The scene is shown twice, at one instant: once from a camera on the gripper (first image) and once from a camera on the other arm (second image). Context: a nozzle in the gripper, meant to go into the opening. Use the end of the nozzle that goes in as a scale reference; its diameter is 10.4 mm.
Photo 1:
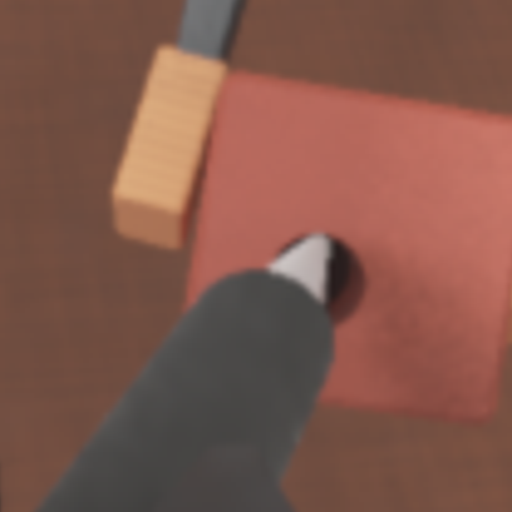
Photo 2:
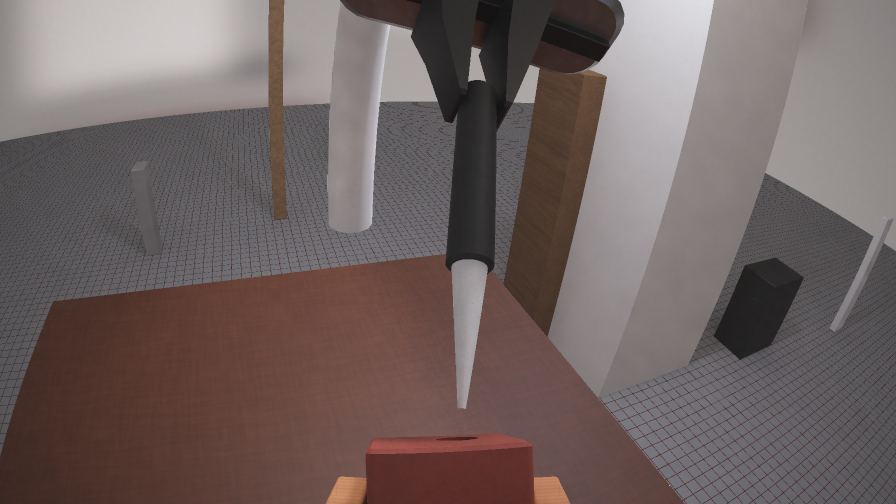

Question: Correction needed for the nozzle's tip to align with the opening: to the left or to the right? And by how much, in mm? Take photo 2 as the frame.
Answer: 1 mm left
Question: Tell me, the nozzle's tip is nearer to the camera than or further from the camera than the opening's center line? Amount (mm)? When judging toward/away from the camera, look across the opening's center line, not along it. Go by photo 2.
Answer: 4 mm nearer
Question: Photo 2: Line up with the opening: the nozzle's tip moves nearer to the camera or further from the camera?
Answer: Further
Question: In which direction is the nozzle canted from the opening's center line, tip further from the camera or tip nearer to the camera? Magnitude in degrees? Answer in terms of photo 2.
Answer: 13° nearer
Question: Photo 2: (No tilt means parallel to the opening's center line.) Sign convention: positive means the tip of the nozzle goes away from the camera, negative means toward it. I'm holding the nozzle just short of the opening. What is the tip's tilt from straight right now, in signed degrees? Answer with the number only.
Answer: -13
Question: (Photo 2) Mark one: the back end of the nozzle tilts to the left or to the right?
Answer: right
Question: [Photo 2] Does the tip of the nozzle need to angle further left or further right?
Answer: Further right
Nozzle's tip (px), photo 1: (318, 244)
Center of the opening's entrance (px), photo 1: (317, 282)
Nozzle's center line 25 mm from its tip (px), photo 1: (285, 299)
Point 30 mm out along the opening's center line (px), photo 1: (326, 296)
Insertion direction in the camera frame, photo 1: [-0.14, -0.01, 0.99]
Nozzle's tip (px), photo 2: (461, 408)
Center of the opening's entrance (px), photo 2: (457, 438)
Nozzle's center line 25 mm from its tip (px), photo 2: (466, 318)
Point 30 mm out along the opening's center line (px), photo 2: (452, 326)
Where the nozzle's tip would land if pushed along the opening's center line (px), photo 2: (462, 439)
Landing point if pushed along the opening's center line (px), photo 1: (316, 241)
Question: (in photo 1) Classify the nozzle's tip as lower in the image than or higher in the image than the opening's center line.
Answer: Higher
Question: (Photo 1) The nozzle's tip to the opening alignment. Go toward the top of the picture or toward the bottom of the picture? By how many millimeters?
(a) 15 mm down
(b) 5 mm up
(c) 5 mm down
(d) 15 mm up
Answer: c
